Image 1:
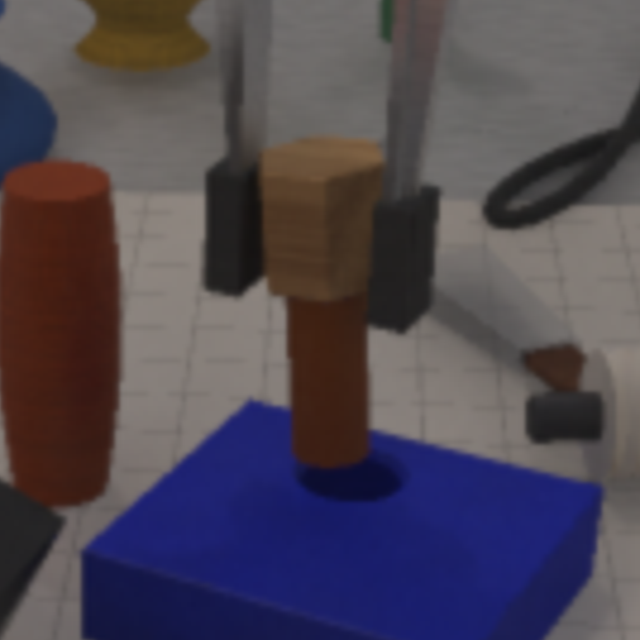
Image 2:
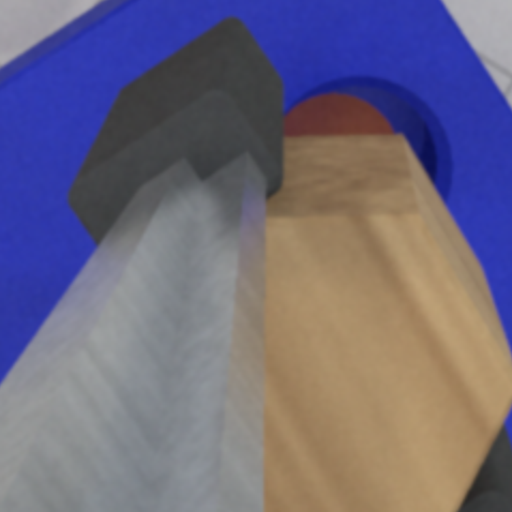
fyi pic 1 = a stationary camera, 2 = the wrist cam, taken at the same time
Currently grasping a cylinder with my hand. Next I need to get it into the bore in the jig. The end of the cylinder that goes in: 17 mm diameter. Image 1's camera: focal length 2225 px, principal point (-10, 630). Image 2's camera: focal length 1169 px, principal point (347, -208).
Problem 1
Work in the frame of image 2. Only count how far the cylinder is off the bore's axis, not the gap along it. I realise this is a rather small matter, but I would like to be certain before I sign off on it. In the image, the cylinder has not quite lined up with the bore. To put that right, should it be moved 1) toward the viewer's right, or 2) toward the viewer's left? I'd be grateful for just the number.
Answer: 1

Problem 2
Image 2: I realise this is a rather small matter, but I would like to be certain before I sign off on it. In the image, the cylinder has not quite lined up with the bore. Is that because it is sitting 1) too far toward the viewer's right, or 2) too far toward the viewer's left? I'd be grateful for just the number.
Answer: 2

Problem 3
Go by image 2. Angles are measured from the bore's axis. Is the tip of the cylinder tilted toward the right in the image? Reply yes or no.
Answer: yes

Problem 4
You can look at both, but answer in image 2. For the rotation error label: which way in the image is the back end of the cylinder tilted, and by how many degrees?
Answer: Left, 2.2°

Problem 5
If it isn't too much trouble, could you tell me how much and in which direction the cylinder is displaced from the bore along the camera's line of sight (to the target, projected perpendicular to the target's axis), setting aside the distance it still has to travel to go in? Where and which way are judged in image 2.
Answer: 3.6 mm toward the camera

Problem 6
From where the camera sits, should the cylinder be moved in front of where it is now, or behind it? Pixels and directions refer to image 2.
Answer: behind

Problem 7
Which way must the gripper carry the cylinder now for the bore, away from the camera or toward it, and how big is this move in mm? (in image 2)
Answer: Away from the camera, 3.6 mm.

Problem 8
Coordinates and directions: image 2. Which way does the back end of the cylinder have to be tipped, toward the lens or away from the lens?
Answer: Away from the lens

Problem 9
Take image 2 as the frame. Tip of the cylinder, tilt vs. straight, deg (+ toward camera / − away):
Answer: -5.2°

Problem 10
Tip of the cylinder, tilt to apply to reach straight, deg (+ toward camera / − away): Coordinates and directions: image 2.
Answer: 5.2°
